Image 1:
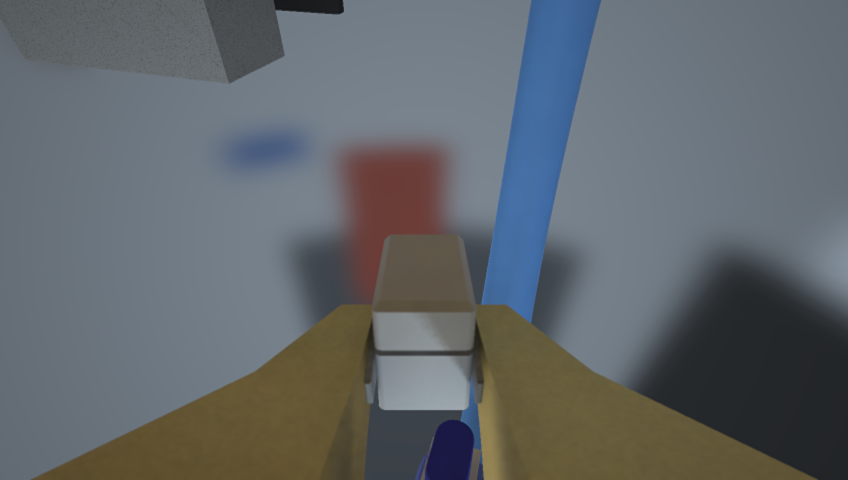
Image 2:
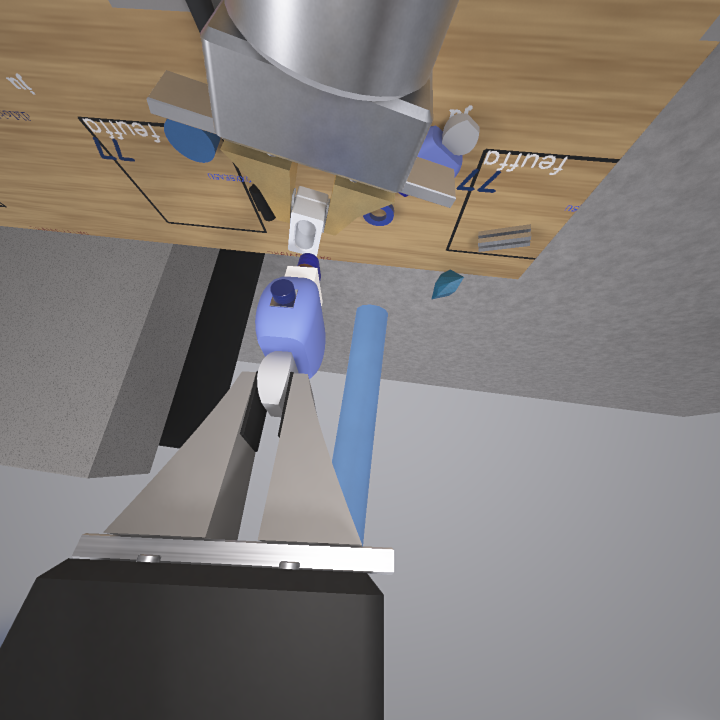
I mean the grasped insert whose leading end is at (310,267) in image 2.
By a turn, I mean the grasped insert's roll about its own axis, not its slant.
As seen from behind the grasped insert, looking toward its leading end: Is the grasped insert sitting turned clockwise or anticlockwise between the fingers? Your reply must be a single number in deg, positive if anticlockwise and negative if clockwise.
0
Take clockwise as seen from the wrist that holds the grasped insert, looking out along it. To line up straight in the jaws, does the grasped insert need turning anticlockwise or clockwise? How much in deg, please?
0 degrees
